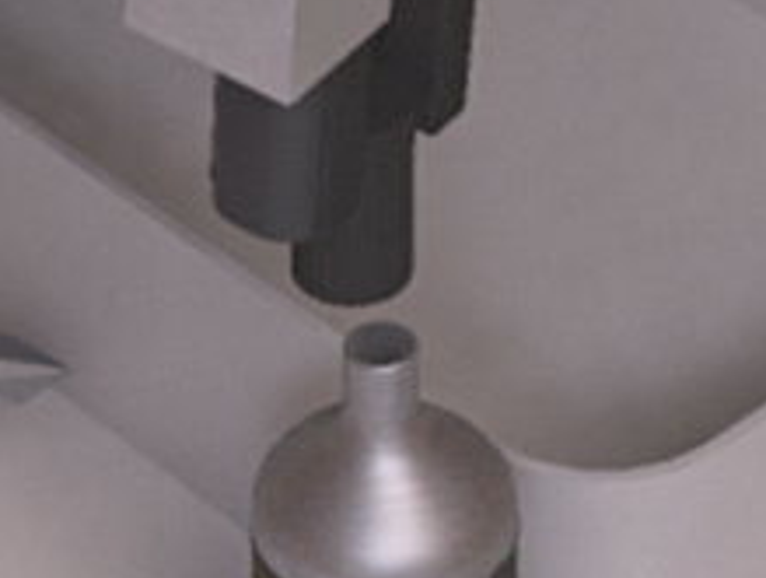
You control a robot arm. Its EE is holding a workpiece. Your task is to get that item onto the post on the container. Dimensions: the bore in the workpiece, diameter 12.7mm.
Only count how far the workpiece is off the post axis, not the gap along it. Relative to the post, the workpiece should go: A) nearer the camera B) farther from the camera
A

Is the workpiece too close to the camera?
No.

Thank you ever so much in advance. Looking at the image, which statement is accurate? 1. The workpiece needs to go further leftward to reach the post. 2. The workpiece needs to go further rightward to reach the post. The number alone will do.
2

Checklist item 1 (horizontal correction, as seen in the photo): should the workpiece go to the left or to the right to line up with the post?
Right
